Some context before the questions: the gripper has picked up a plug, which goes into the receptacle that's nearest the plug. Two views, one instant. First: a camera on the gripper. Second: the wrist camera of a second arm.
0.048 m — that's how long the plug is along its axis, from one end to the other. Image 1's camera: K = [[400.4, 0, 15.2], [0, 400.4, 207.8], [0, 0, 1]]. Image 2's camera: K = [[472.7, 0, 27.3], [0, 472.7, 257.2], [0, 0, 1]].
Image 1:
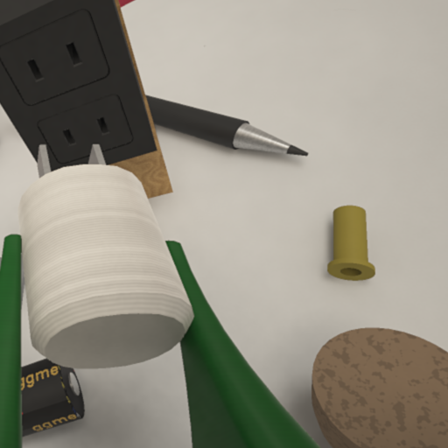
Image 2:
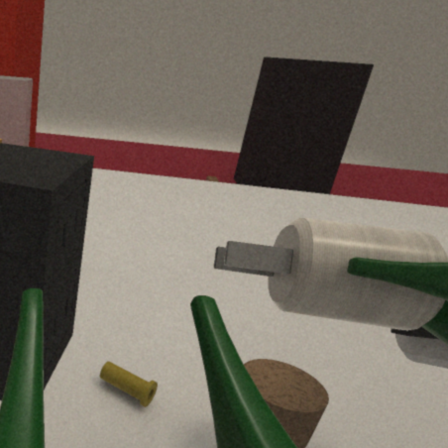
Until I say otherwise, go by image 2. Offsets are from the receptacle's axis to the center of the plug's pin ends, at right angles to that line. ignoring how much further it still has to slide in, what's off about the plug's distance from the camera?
it's too far

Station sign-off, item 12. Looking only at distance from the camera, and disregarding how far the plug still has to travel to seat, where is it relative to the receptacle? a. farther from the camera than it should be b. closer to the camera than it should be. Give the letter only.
a

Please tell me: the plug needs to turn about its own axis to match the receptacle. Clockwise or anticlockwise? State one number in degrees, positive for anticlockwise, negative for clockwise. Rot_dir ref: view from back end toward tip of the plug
+29

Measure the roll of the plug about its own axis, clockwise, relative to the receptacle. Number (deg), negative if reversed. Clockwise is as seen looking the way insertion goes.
+29

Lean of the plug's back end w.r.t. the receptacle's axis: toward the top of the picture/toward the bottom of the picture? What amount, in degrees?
Up, 3°

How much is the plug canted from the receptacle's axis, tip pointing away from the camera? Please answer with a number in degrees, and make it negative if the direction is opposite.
-7
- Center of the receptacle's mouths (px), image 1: [54, 62]
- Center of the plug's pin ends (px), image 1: [67, 154]
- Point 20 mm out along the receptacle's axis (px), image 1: [55, 102]
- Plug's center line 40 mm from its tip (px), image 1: [103, 302]
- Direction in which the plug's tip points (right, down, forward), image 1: [-0.07, -0.74, 0.67]
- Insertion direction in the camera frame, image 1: [0.04, -0.78, 0.63]
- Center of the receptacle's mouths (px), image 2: [70, 229]
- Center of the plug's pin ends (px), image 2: [219, 255]
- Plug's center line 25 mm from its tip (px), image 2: [321, 269]
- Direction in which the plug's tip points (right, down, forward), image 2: [-0.97, -0.14, 0.19]
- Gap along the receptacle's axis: 41 mm
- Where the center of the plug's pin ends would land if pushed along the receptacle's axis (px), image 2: [72, 227]
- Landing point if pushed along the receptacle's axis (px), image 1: [61, 60]
